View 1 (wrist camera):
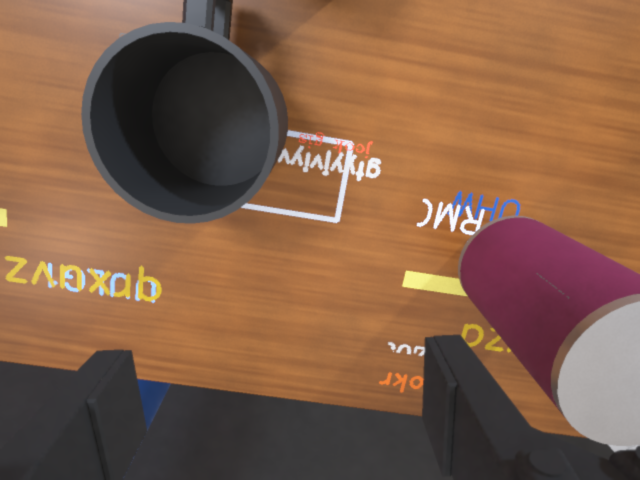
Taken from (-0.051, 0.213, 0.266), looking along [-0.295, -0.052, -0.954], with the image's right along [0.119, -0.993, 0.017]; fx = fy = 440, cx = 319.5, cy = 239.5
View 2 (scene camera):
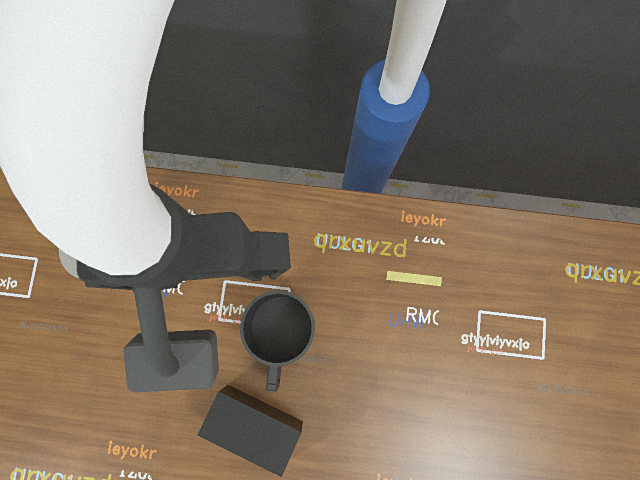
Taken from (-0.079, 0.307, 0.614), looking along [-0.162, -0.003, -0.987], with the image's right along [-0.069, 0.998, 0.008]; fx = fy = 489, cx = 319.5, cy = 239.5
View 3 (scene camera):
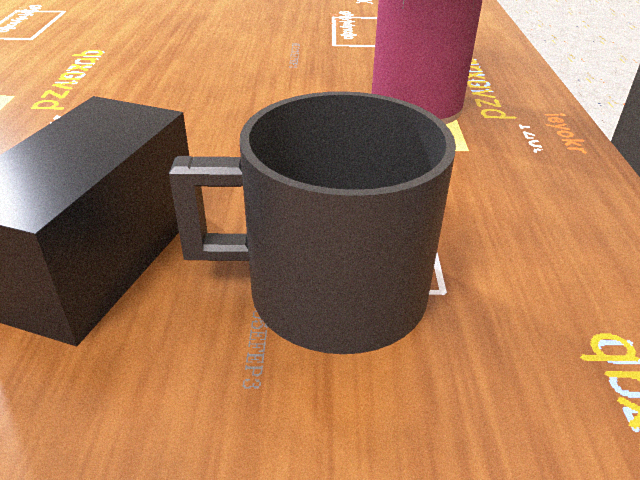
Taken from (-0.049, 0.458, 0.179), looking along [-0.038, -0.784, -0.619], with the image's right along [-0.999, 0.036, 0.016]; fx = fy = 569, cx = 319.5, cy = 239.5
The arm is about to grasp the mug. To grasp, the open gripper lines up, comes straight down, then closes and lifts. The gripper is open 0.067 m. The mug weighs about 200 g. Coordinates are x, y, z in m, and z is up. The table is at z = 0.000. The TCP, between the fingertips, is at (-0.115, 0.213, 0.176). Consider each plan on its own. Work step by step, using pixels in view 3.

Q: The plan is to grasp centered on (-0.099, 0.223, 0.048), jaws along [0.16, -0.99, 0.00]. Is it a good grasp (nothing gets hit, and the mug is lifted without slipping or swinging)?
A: Open fingertips: (384, 115) and (428, 185)
Their height above the table: 0.048 m
Way in: a finger hits the mug at (443, 124).
Answer: No

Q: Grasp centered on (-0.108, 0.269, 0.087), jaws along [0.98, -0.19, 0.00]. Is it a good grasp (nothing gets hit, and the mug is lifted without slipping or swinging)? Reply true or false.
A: Open fingertips: (367, 107) and (553, 123)
Their height above the table: 0.087 m
Way in: clear.
Between the pads: nothing. They close 0.010 m short of it.
Answer: false

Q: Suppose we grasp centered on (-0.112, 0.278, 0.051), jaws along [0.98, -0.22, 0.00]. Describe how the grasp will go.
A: Open fingertips: (374, 200) and (548, 221)
Their height above the table: 0.051 m
Way in: clear.
The fingers overlap it by 0.026 m from their tips.
Width at the pads: 0.005 m
Once gripped, the pads press on it about 10° from head-on.
Weight: about 200 g
Center of mass: (328, 230), 0.044 m horizontally from the middle of where it's gripped
The pads can hold that.
Answer: It's held firmly, and lifts cleanly.
